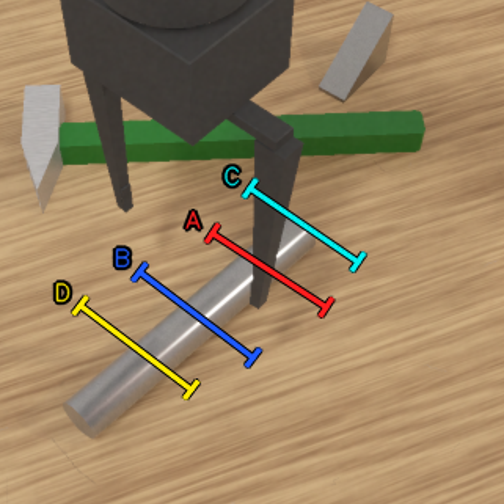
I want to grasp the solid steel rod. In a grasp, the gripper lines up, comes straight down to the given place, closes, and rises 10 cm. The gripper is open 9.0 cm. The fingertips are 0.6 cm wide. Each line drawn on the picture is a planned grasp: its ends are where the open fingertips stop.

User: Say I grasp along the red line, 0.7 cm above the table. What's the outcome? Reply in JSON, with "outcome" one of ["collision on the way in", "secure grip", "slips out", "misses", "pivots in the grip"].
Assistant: {"outcome": "pivots in the grip"}
